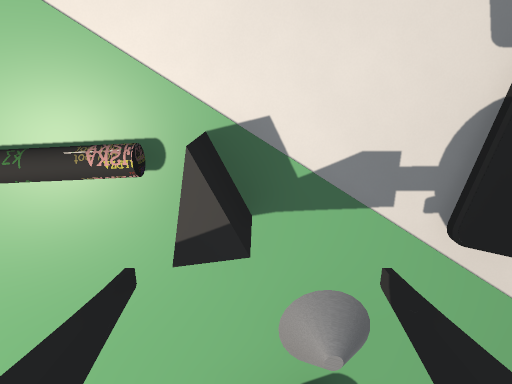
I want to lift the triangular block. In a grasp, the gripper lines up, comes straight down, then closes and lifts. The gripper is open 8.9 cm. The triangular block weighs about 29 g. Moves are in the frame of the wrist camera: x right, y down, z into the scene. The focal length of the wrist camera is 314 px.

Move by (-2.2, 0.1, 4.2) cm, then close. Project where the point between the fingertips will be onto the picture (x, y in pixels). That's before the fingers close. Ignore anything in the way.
(213, 254)

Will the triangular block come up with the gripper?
No
